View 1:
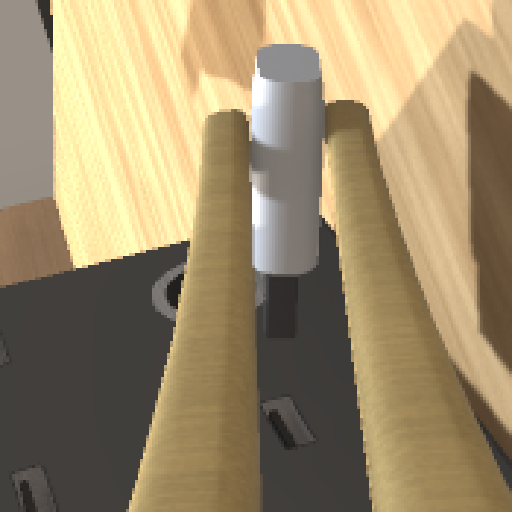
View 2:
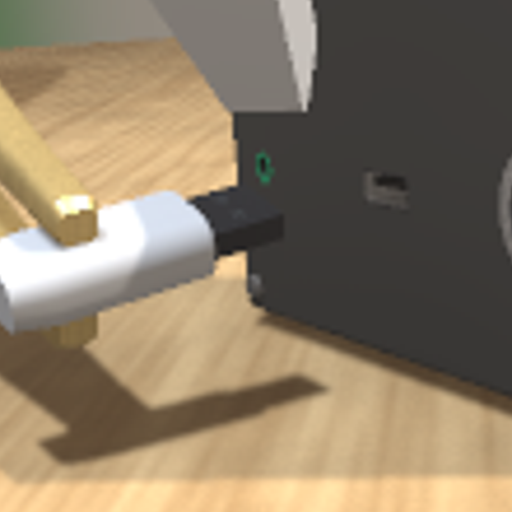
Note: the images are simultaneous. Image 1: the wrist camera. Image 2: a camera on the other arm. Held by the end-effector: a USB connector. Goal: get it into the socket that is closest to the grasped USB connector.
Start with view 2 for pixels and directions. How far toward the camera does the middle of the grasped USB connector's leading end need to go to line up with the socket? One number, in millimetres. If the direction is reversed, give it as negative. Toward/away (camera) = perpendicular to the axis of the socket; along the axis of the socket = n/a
1.1
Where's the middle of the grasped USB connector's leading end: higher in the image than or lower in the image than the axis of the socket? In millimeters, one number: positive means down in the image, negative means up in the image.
-0.3
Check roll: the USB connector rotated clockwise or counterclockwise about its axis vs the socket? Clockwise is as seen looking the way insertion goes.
clockwise
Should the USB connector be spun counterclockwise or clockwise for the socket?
Counterclockwise
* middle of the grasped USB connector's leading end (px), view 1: (279, 317)
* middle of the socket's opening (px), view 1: (287, 422)
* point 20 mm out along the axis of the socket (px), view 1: (277, 318)
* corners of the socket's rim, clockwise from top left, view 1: (260, 403), (288, 396), (315, 441), (286, 449)
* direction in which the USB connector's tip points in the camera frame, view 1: [-0.01, 0.89, 0.46]
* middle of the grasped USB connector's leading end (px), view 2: (264, 209)
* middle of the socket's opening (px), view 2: (385, 190)
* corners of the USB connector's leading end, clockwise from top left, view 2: (243, 181), (284, 212), (285, 239), (245, 207)
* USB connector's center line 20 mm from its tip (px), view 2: (140, 247)
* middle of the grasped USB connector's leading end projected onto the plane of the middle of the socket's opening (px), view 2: (381, 189)
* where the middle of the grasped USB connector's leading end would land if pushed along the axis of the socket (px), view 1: (289, 426)
